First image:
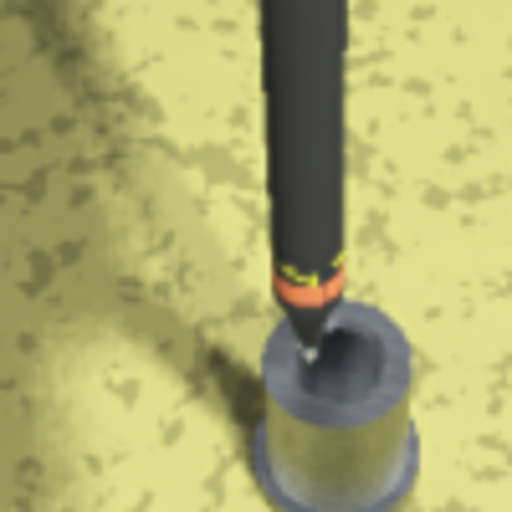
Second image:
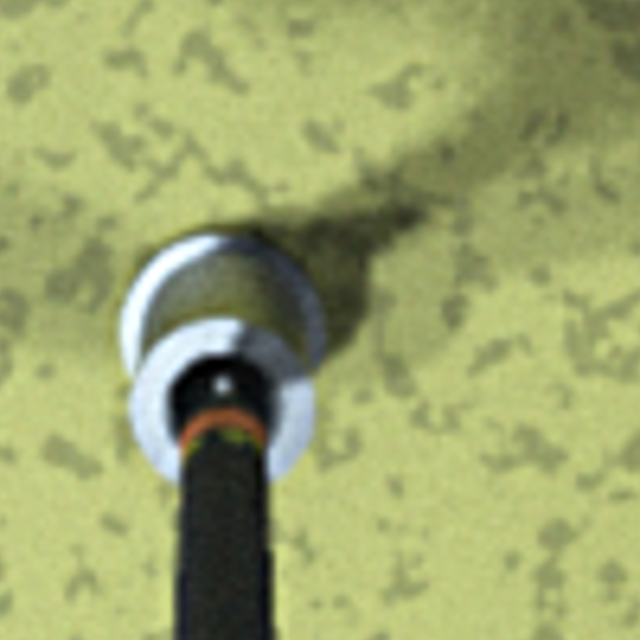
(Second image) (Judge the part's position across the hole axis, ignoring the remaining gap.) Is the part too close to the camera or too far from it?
Too close
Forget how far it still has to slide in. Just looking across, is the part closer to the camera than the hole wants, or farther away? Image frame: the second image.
closer
